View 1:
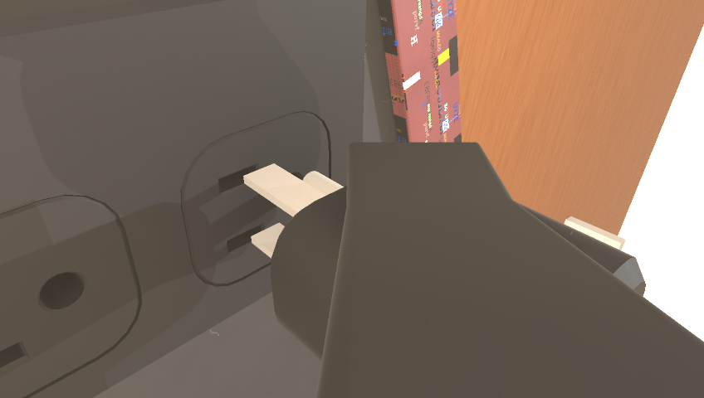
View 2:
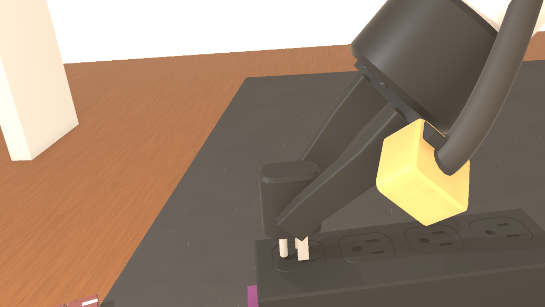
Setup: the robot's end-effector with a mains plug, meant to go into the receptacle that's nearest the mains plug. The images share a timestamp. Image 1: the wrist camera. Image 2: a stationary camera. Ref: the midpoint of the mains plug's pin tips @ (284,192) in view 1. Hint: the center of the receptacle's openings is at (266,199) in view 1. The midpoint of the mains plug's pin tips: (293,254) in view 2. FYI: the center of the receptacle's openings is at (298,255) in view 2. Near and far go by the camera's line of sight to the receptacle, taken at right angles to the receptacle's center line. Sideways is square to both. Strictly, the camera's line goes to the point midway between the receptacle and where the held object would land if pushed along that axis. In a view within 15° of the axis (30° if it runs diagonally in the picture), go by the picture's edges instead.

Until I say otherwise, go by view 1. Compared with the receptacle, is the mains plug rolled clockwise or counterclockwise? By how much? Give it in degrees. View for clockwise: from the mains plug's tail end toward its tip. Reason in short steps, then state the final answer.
Across its tip, its midline runs from (246,209) to (318,177)
Matched to the receptacle, that would run from (246,208) to (318,178)
So it's rolled about 1° counterclockwise
=> 1 degree counterclockwise

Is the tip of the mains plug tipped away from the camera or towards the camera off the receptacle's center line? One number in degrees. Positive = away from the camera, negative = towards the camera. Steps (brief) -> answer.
Tip at (284,192)
10 mm back along its center line: (319,215)
If it were straight, that would be at (321,214)
The difference has a component of 0.7 px towards the camera
At about 3.61 px/mm, that's 0.7 / 3.61 = 0.2 mm
Its tail end leans asin(0.2 / 10) = 1° that way, so its tip points away from the camera
=> 1

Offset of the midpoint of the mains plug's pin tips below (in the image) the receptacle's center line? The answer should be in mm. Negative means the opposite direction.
-2.9

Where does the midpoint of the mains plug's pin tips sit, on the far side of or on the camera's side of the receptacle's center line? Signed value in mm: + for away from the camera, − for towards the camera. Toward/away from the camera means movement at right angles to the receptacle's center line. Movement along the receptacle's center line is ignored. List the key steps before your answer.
View 1: tip at (284,192), receptacle at (266,199)
View 2: tip at (293,254), receptacle at (298,255)
Let g be the gap along the axis, d the offset away from view 1's camera, and s the offset downward in view 1
s ≈ -2.9 mm
In view 1 it looks 2.1 mm out along the axis: 0.71 g + 0.7 d + 0.01 s = 2.1
In view 2 it looks -3.0 mm across the axis (right is positive): -0.73 d + 0.68 s = -3.0
Solving: g = 1.6 mm, d = 1.4 mm
=> 1.4
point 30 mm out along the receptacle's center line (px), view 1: (388,276)
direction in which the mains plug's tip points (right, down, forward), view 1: [-0.68, -0.40, 0.61]
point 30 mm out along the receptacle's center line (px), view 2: (294,212)
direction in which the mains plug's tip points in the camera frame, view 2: [0.06, 0.92, 0.39]
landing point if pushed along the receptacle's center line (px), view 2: (293,256)
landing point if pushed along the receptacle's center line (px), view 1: (279,189)

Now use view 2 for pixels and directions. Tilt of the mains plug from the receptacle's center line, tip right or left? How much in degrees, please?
2 degrees left

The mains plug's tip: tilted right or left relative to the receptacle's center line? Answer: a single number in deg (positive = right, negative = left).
-2

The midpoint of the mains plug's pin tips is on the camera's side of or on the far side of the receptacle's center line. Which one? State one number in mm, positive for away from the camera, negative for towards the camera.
-1.1

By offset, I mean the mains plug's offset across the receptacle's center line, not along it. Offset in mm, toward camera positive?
1.1 mm
